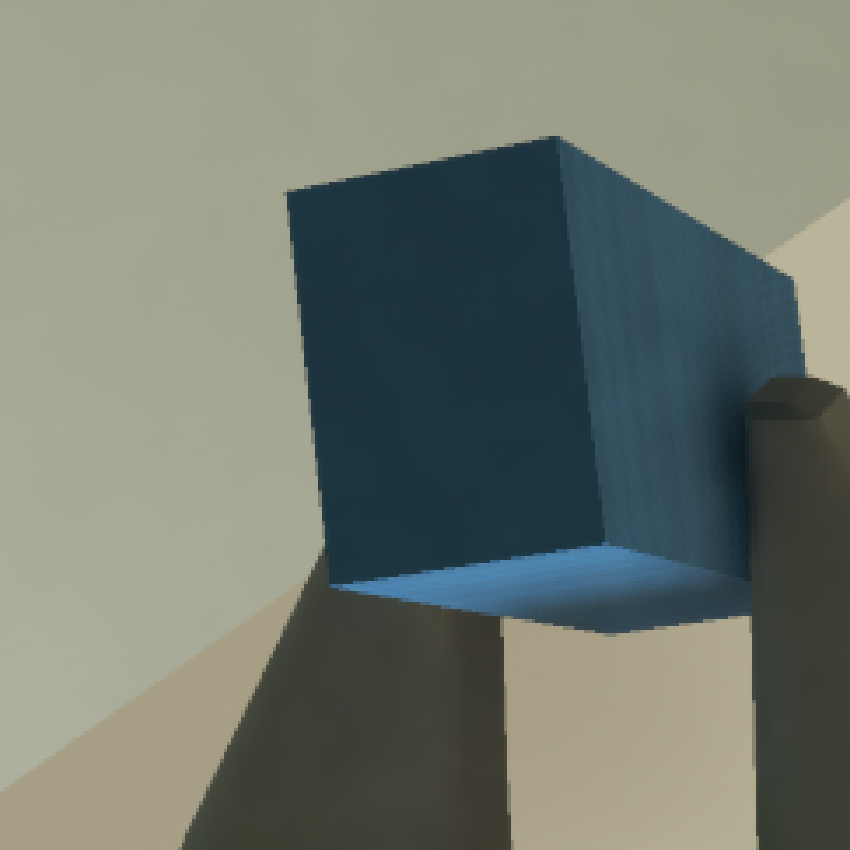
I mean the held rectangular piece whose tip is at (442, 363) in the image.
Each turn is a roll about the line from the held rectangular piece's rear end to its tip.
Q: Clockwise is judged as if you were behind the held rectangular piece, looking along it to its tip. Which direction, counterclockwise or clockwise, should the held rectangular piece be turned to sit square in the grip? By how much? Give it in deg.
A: counterclockwise, 9°

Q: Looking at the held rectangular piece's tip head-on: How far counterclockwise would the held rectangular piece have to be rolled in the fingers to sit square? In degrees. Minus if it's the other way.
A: -9

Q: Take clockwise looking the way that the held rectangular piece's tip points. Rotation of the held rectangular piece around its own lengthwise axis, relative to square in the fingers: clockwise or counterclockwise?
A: clockwise
